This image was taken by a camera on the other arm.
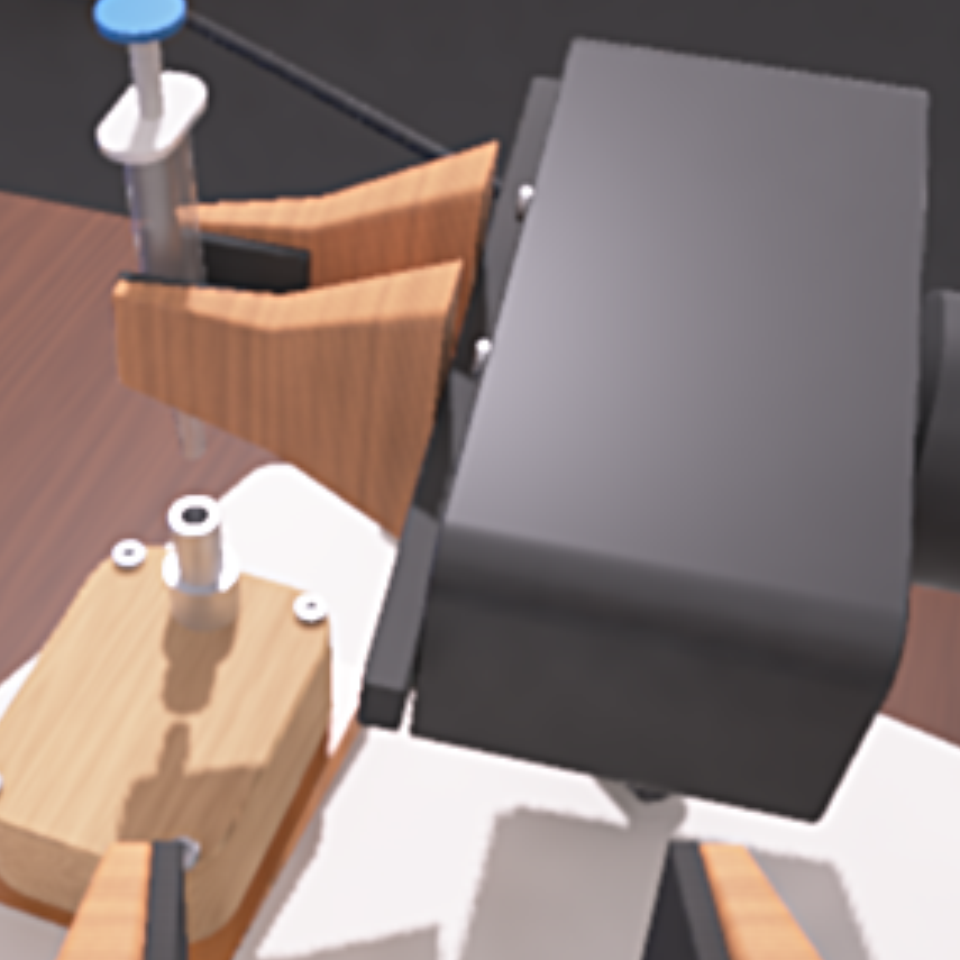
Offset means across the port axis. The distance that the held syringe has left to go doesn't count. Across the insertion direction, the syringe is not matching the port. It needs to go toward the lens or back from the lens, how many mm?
Toward the lens, 3.5 mm.
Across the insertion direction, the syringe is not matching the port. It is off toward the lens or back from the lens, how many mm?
Back from the lens, 3.5 mm.
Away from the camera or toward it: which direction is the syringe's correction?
Toward the camera.
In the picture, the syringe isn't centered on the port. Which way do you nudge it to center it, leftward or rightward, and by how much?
Leftward, 1.0 mm
